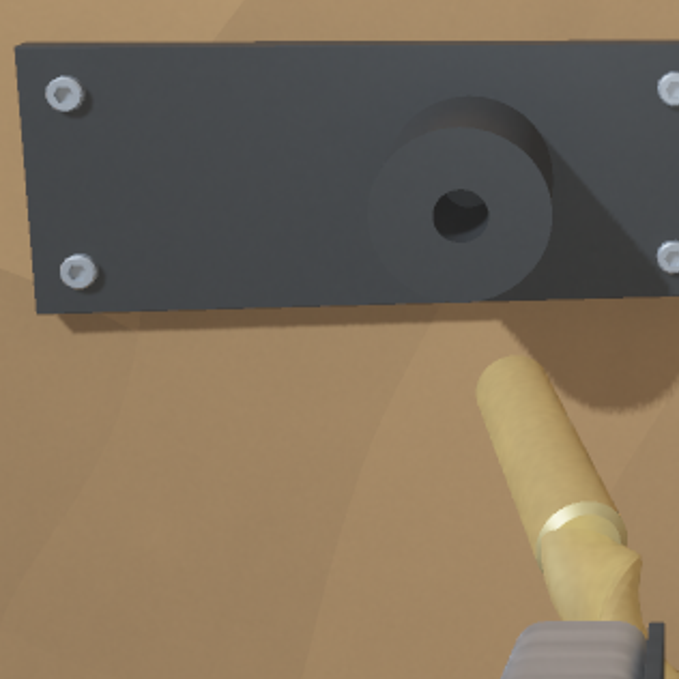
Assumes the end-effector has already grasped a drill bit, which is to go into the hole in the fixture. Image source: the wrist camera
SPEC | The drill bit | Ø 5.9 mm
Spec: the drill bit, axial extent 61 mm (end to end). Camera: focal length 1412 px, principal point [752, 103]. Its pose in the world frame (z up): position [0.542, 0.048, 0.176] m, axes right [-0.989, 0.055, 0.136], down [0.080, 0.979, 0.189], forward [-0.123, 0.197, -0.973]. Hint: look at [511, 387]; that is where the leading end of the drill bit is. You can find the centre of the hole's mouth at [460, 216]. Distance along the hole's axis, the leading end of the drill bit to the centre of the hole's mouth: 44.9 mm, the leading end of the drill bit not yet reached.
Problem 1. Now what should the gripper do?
Tilt the drill bit's rear end 10.9° to the left, pivoting on its leading end. Shift the drill bit 7 mm to the left and 1 mm nearer to the camera. Then slide it straight in.
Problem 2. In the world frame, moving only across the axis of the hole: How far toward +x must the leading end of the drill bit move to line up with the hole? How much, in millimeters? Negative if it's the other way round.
7
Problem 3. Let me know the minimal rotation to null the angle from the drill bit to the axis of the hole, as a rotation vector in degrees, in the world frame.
[1, 11, 0]
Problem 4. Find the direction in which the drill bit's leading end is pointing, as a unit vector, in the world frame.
[0.19, -0.01, -0.98]
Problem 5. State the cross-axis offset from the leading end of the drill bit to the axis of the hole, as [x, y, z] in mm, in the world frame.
[6.7, -2.5, 0.0]
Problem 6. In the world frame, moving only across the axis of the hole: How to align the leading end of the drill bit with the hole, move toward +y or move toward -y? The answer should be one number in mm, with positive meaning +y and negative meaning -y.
-2
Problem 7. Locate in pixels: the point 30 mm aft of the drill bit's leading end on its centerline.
[593, 571]
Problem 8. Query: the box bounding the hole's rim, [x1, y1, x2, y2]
[432, 189, 488, 242]
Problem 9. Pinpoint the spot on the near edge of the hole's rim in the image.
[464, 189]
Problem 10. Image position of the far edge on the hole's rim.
[456, 242]
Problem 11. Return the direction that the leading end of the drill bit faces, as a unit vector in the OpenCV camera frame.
[-0.32, -0.18, 0.93]
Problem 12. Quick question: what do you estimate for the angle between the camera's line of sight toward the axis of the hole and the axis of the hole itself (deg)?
15.8°
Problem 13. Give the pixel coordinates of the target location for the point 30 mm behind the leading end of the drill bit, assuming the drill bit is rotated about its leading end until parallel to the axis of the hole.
[497, 581]
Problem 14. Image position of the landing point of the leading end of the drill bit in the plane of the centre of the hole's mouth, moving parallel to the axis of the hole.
[523, 232]
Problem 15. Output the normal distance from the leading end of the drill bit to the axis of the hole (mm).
7 mm
